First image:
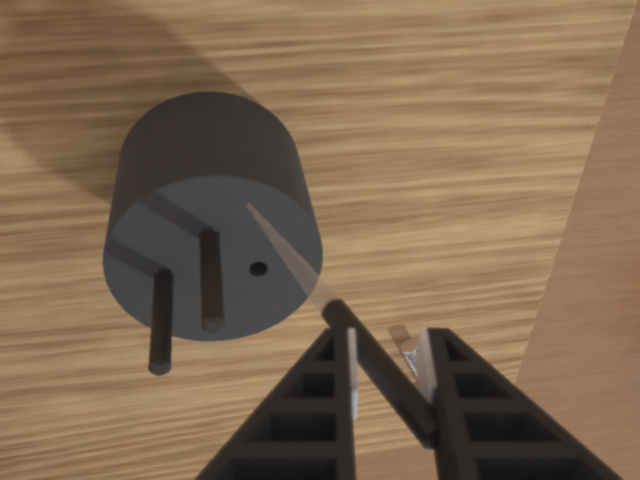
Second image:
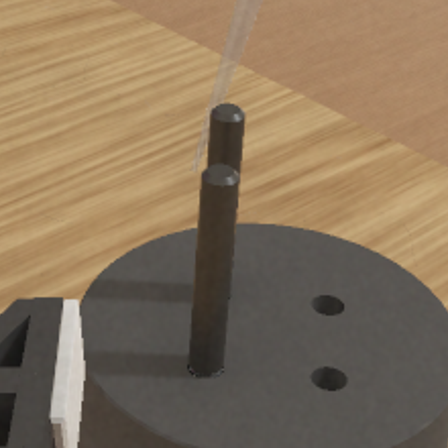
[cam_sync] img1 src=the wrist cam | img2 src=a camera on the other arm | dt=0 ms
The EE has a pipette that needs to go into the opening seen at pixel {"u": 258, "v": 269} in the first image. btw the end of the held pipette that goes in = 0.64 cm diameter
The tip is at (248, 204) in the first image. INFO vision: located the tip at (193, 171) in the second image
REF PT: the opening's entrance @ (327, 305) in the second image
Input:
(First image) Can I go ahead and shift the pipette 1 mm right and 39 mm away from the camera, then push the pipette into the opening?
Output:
No. Swing the pipette's back end 20.0 degrees left, pivoting on its tip. Then make that move, and slide it straight in.
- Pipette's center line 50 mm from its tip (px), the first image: (331, 307)
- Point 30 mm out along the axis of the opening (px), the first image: (266, 330)
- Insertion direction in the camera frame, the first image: [-0.16, -0.62, 0.77]
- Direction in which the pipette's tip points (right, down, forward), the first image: [-0.49, -0.55, 0.68]
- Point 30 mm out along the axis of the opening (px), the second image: (343, 179)
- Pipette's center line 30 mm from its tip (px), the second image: (235, 40)
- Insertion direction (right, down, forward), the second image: [-0.06, 0.88, 0.47]
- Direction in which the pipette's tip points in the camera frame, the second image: [-0.30, 0.93, 0.22]
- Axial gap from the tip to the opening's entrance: 15 mm
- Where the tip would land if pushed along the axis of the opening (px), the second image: (189, 227)
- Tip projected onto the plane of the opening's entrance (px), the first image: (244, 178)
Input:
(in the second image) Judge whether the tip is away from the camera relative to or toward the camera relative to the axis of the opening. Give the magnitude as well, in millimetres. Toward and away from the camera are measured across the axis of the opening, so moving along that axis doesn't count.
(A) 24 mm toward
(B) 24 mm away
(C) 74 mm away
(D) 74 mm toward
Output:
B
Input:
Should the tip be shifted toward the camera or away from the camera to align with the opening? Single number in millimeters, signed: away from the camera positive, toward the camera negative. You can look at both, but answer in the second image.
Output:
-24
